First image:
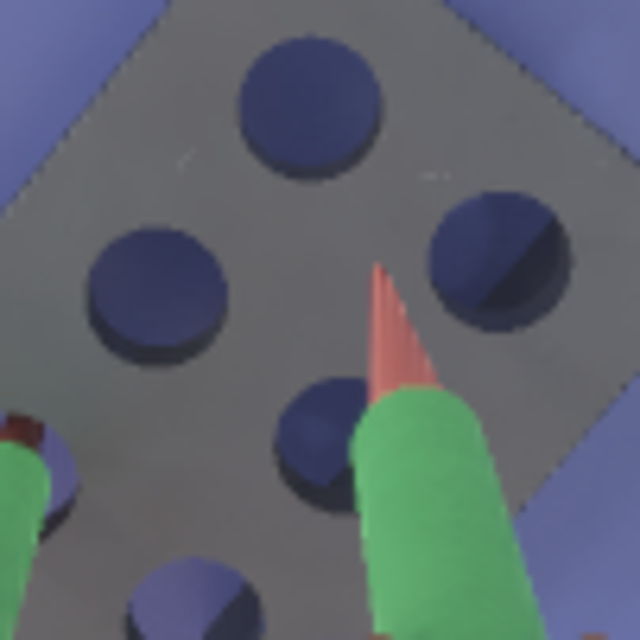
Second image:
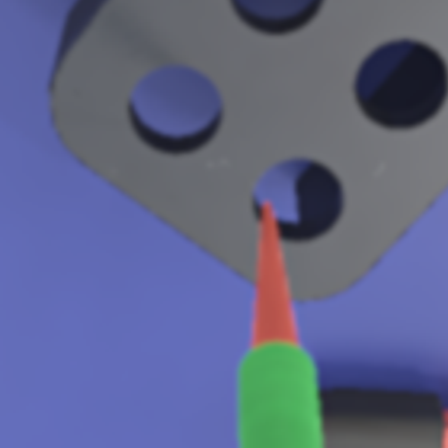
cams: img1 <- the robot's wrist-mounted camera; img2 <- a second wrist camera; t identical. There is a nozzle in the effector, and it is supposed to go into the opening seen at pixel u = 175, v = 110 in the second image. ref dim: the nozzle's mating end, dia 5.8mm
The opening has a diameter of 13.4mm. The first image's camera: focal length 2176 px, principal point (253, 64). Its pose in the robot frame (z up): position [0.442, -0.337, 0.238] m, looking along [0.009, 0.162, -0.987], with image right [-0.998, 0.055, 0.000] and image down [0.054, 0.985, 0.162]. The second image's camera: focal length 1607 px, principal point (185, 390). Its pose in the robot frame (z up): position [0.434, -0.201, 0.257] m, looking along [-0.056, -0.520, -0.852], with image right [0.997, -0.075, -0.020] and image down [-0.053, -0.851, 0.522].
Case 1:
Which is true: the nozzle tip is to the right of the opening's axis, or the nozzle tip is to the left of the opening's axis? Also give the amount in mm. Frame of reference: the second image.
right, 12.5 mm
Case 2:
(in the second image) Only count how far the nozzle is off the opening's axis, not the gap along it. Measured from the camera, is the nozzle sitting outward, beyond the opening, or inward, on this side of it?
Outward
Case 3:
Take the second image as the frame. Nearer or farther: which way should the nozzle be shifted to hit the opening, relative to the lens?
Nearer
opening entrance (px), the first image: (499, 262)
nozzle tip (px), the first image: (379, 272)
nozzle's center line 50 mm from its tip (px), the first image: (427, 490)
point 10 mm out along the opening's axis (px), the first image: (512, 290)
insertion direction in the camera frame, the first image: [0.00, -0.16, 0.99]
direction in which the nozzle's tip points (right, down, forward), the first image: [0.00, -0.16, 0.99]
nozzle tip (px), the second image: (267, 206)
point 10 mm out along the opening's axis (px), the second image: (174, 138)
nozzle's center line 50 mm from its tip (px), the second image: (278, 408)
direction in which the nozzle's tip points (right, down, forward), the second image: [0.02, -0.52, 0.85]
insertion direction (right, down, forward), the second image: [0.02, -0.52, 0.85]
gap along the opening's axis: 21.9 mm
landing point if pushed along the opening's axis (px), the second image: (263, 141)
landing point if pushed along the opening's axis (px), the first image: (365, 211)
